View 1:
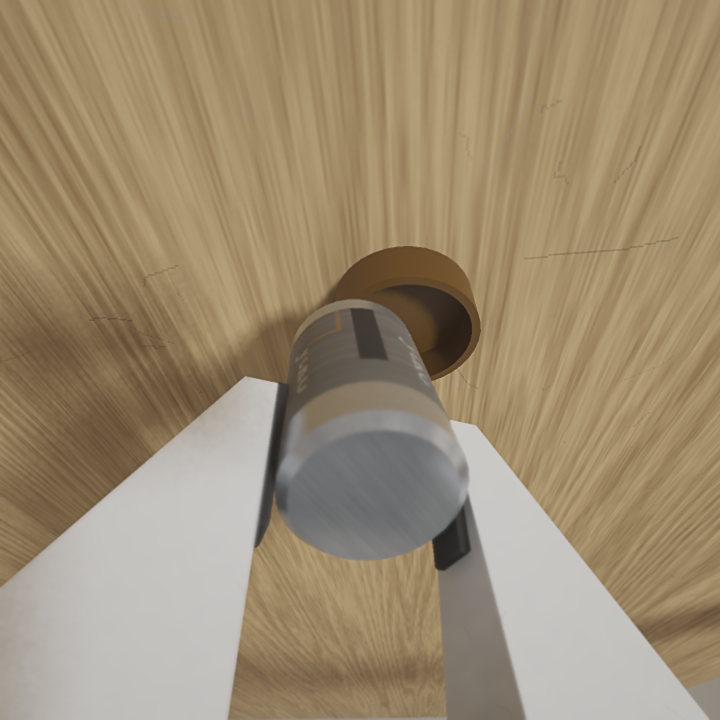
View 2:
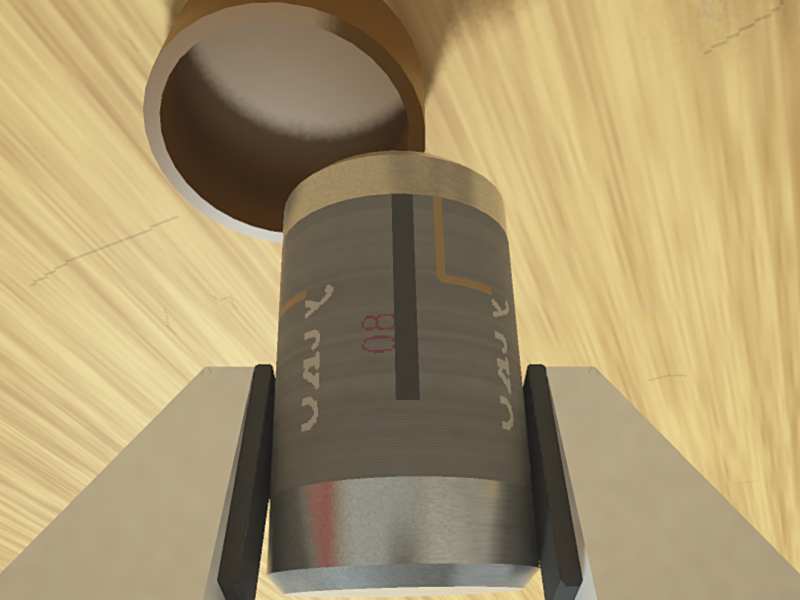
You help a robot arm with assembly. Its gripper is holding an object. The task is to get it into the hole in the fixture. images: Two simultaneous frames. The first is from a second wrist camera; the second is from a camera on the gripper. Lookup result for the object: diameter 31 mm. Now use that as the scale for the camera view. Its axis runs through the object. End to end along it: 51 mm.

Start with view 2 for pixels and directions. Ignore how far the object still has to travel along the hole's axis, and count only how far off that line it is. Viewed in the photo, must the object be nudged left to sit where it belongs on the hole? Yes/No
Yes

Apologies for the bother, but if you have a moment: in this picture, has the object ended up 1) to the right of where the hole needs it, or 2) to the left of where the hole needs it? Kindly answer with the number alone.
1

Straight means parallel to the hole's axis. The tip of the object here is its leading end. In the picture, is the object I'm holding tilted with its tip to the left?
Yes

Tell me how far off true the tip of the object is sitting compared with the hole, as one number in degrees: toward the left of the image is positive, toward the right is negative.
4°

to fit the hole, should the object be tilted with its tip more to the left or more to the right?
right

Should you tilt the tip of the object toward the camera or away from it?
away
